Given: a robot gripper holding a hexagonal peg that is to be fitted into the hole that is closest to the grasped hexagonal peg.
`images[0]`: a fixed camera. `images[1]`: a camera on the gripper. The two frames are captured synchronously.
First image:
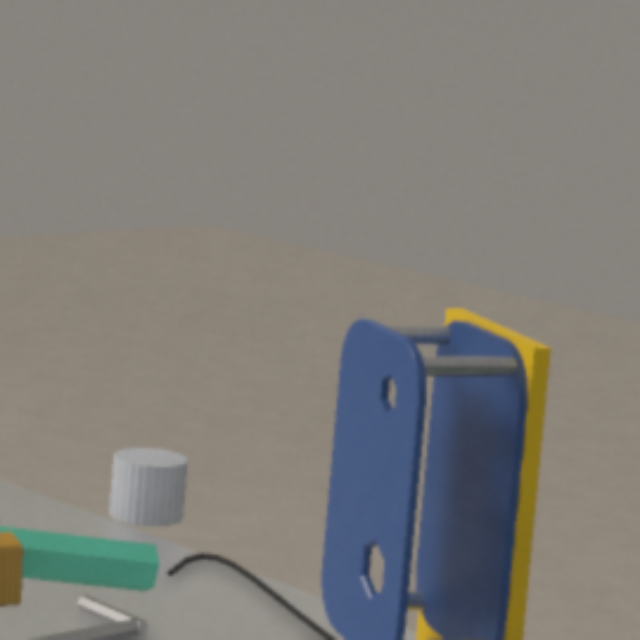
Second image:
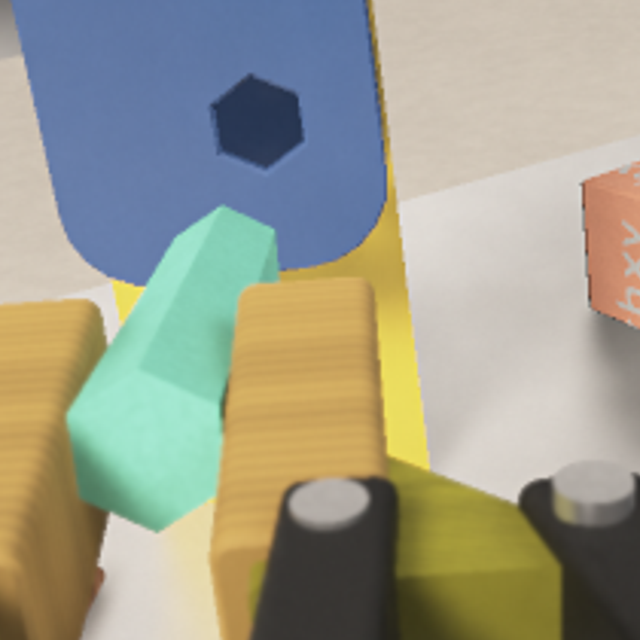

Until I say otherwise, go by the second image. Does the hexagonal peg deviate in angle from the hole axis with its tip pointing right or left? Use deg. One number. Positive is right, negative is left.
+3
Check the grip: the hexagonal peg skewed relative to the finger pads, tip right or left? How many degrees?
1 degree right
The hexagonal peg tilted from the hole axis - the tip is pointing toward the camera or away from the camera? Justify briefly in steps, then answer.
If it were straight, the hexagonal peg would be seen about 21° from end-on
It's seen about 15° from end-on
Its rear end leans 21 - 15 = 6° toward the camera, so its tip points away from the camera
Answer: Away
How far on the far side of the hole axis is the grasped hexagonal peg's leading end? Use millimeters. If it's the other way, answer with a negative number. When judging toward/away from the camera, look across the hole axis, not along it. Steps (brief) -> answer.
The second image: tip at [228, 261], hole at [258, 125]
The first image: tip at [150, 568], hole at [372, 569]
Let g be the gap along the axis, d the offset away from the second image's camera, and s the offset to the right in the second image
s ≈ -0.5 mm
In the second image it looks 14.7 mm out along the axis: 0.27 g + 0.96 d = 14.7
In the first image it looks 54.6 mm out along the axis: 0.91 g + 0.25 d - 0.33 s = 54.6
Solving: g = 60.3 mm, d = -1.6 mm
Answer: -1.6
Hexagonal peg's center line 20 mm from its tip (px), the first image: [74, 559]
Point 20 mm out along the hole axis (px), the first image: [299, 570]
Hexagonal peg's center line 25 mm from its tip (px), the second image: [201, 326]
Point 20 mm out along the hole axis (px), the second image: [251, 165]
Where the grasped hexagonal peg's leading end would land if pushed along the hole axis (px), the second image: [257, 115]
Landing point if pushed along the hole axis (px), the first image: [372, 563]
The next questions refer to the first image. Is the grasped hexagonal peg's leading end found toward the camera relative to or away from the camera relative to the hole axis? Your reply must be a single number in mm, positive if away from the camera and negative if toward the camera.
-0.5
